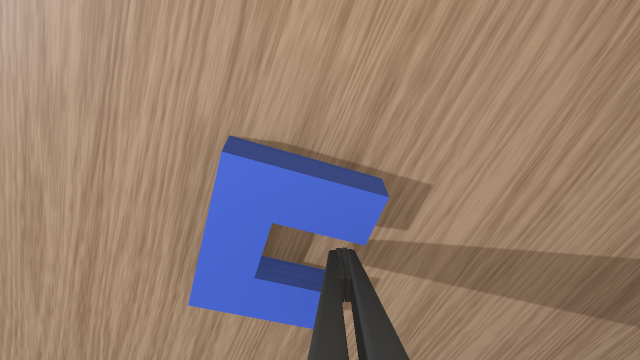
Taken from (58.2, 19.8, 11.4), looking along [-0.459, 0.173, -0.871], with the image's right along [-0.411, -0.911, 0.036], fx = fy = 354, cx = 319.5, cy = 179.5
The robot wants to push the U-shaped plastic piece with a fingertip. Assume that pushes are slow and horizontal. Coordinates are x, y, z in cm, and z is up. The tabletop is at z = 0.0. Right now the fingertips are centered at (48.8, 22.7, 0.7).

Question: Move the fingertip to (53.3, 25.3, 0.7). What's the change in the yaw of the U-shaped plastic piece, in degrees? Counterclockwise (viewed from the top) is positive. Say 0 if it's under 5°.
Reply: 20

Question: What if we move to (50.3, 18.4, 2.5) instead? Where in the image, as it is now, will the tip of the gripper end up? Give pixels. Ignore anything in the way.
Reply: (451, 221)

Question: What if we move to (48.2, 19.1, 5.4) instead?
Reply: (484, 348)
